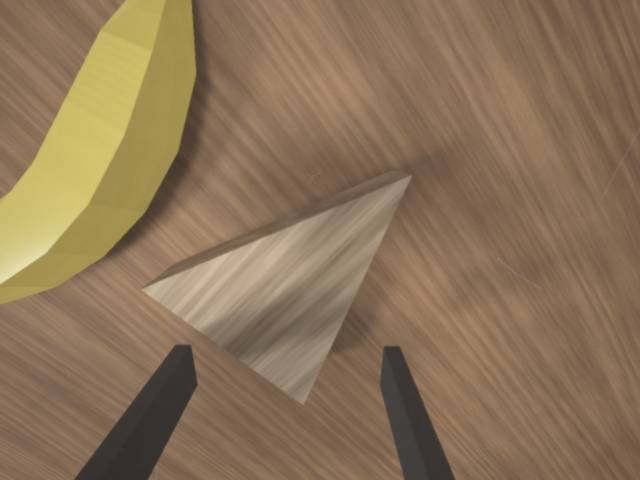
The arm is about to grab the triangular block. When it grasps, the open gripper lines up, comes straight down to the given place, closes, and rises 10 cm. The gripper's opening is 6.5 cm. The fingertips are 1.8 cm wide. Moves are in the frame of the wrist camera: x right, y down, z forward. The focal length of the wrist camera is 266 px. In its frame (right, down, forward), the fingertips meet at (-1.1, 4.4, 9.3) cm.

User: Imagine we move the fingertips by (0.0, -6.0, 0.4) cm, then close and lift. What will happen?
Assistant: A finger hits the triangular block on the way in.
